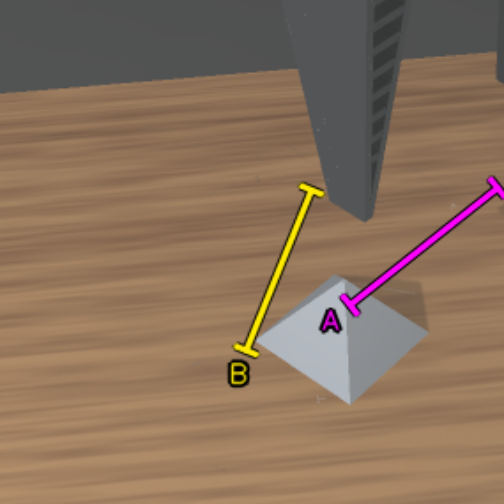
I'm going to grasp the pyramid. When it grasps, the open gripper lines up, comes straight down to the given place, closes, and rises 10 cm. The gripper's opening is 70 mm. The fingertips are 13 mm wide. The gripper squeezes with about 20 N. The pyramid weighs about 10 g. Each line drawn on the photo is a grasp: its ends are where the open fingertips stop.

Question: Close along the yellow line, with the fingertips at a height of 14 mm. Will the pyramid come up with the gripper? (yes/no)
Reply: no
